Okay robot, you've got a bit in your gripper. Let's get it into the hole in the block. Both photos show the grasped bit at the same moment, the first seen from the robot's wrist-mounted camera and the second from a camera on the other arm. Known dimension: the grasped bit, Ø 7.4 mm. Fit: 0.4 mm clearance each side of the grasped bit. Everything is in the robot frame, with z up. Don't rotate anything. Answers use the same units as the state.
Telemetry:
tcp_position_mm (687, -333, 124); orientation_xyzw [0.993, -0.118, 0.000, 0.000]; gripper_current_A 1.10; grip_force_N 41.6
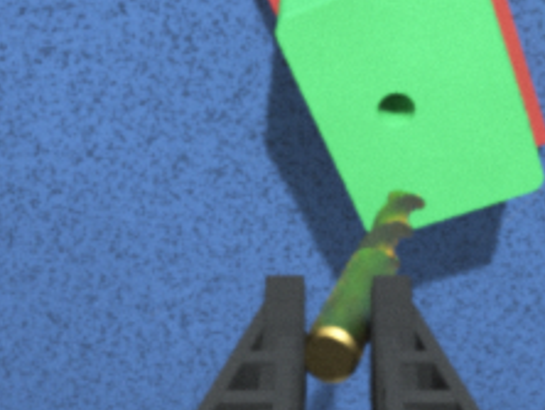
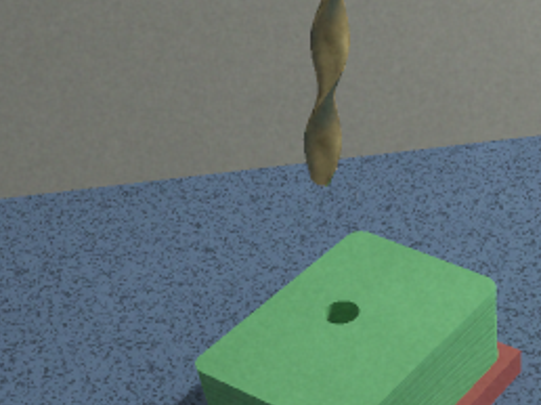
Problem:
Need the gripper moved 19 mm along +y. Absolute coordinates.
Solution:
(687, -314, 124)
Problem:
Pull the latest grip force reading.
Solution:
41.6 N
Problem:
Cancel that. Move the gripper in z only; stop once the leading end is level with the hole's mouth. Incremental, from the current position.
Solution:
(0, 0, -33)
